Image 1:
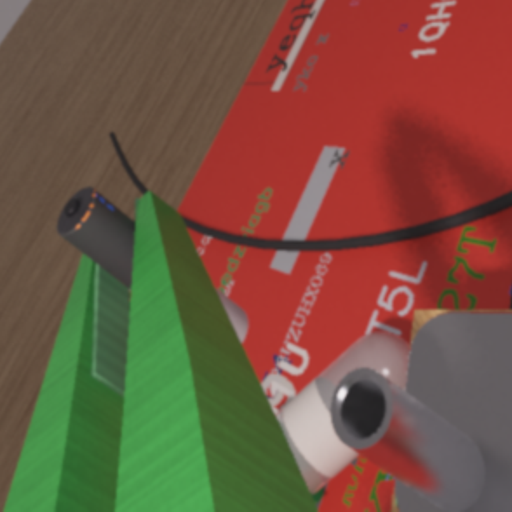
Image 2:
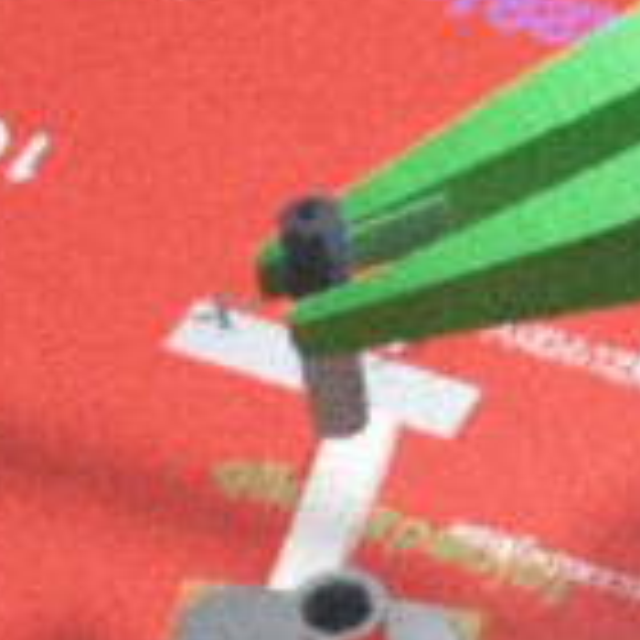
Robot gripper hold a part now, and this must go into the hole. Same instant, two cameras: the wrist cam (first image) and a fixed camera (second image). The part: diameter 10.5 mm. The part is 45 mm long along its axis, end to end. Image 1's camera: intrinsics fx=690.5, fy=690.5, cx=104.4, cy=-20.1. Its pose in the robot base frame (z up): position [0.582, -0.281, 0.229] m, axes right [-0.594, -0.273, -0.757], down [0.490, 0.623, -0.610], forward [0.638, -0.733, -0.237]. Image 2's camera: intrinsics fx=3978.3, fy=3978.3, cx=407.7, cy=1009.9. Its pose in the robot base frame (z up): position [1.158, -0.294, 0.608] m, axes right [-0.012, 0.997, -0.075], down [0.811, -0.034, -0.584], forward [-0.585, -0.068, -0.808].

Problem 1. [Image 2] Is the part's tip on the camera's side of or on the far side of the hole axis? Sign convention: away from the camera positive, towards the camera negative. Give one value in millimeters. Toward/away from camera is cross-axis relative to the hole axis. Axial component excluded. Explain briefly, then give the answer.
Image 2: tip at (340, 421), hole at (336, 604)
Image 1: tip at (229, 332), hole at (360, 406)
Let g be the gap along the axis, d the offset away from image 2's camera, and s the offset to the right in image 2
s ≈ 4.7 mm
In image 2 it looks 29.9 mm out along the axis: 0.67 g + 0.74 d = 29.9
In image 1 it looks 26.5 mm out along the axis: 0.69 g - 0.57 d - 0.45 s = 26.5
Solving: g = 42.8 mm, d = 1.6 mm
Final answer: 1.6
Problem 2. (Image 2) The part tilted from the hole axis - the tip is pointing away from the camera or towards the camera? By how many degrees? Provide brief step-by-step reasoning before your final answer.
If it were straight, the part would be seen about 45° from end-on
It's seen about 48° from end-on
Its back end leans 48 - 45 = 3° away from the camera, so its tip points towards the camera
Final answer: Towards, 3°
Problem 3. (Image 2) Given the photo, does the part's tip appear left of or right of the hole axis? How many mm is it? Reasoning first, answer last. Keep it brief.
Tip at (340, 421), hole at (336, 604)
Gap along the axis ≈ 42.8 mm
Pushed straight in, it lands at (362, 594)
Its miss has a component of 26.7 px right
Scale that way ≈ 5.73 px/mm
Offset = 26.7 / 5.73 = 4.7 mm
Final answer: Right, 4.7 mm
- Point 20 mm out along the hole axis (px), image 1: (299, 364)
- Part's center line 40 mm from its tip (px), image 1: (89, 221)
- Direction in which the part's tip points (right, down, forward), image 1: [0.71, 0.66, 0.26]
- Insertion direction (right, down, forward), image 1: [0.76, 0.61, 0.24]
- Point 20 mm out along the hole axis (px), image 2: (326, 526)
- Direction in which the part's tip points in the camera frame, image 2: [0.10, 0.64, 0.77]
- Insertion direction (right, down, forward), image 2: [0.07, 0.58, 0.81]
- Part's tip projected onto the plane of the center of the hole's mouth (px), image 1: (368, 427)
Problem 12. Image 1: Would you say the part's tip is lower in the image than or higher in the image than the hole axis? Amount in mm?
Lower, 2.7 mm
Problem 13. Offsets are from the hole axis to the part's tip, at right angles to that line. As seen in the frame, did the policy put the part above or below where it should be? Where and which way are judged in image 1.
Below
